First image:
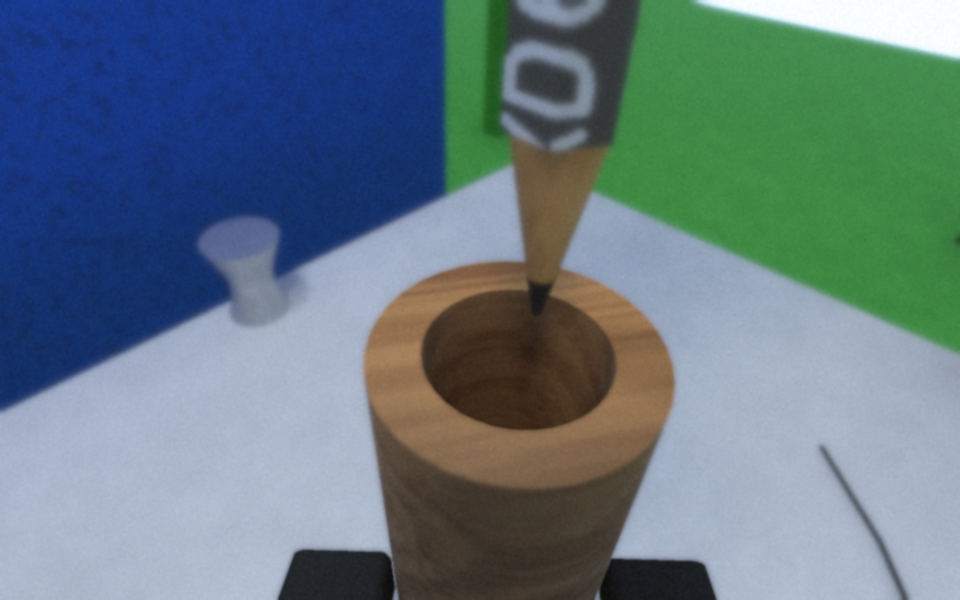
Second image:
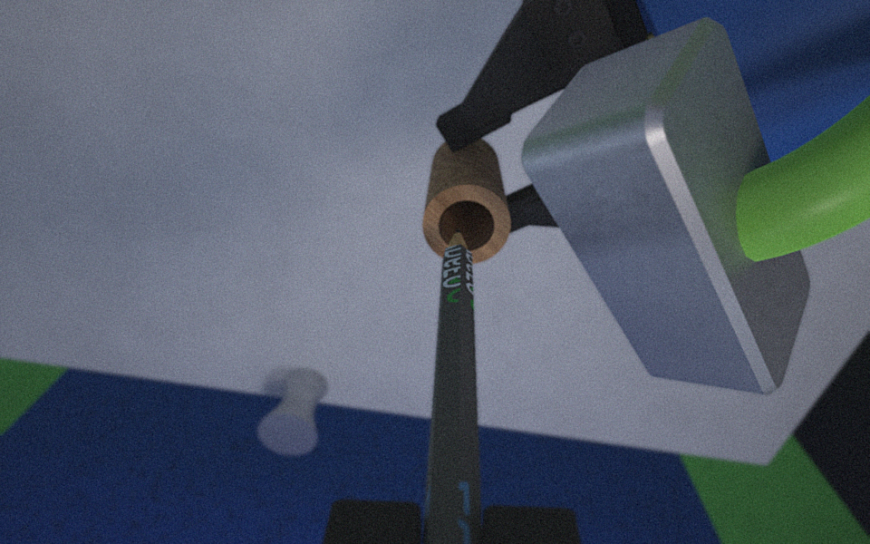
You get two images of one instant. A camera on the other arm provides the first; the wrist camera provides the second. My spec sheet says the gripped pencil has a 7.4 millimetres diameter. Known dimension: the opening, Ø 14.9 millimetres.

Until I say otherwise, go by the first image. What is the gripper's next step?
It's lined up and straight, so guide it straight in.
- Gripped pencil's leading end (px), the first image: (536, 312)
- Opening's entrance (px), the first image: (518, 350)
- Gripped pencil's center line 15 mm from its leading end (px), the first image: (561, 121)
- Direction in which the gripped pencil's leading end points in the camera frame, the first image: [-0.03, 0.77, 0.64]
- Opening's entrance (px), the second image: (466, 226)
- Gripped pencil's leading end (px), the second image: (457, 229)
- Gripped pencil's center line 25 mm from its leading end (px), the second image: (456, 280)
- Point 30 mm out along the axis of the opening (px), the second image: (467, 287)
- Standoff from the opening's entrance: 2.3 mm
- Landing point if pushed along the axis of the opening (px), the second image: (457, 226)
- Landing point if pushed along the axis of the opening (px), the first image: (533, 334)
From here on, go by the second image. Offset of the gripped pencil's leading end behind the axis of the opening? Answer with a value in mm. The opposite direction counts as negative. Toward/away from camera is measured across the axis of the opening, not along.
-0.1
